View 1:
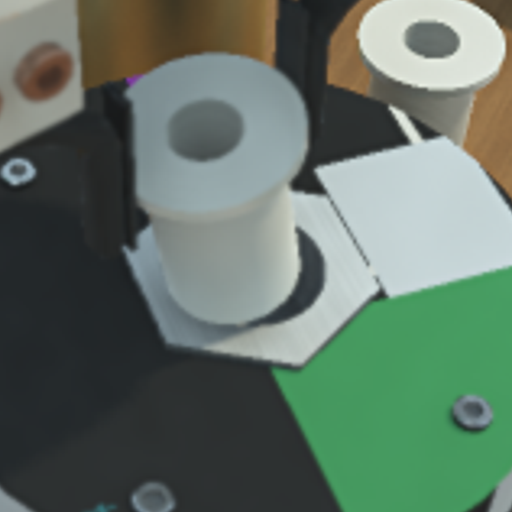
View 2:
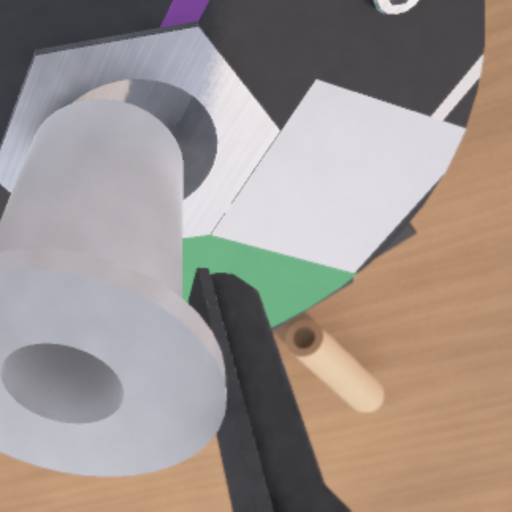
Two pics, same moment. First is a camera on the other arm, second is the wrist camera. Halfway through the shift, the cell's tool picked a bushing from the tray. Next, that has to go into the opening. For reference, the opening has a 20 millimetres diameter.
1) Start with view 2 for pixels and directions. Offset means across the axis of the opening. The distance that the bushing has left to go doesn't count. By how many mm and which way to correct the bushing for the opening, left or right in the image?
3.3 mm right
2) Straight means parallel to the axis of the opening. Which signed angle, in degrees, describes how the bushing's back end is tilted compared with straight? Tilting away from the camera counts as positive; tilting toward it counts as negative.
-4°
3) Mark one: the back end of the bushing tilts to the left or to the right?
left
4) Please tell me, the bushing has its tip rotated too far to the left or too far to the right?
Too far to the right.
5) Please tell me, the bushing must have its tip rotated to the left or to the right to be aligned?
To the left.
